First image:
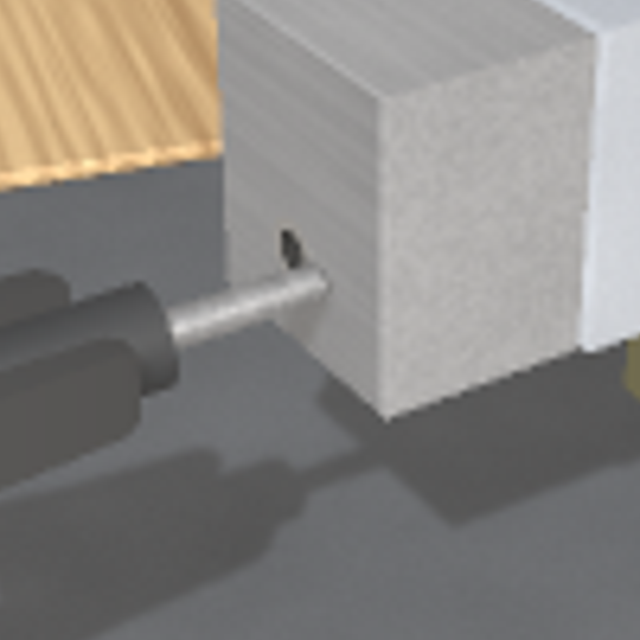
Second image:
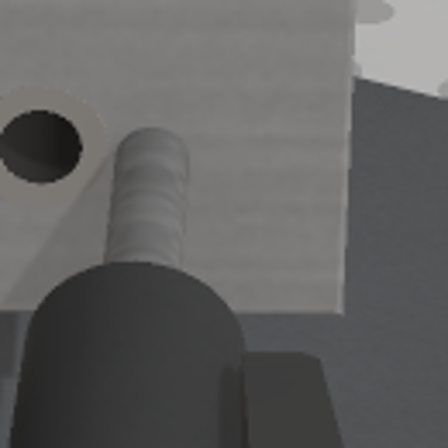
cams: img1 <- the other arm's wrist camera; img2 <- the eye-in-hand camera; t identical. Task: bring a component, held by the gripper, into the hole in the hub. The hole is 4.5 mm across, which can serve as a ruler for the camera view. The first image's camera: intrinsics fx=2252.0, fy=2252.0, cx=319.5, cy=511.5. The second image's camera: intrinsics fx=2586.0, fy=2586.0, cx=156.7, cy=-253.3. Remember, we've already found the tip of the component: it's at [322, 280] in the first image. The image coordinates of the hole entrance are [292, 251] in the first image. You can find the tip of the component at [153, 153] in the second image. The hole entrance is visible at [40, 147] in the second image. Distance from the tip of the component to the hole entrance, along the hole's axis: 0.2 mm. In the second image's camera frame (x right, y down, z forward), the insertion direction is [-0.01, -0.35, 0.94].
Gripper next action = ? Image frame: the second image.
Swing the component's back end 3 degrees right and 2 degrees closer to the camera, pivoting on its tip. Move the component 6 mm left. Then guide it straight in.
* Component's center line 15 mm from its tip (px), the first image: [183, 326]
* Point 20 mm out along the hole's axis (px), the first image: [112, 309]
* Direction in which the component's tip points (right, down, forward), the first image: [0.88, -0.32, 0.35]
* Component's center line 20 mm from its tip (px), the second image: [132, 381]
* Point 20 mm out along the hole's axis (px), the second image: [25, 360]
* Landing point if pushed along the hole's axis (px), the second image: [153, 151]
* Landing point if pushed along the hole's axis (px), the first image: [324, 279]
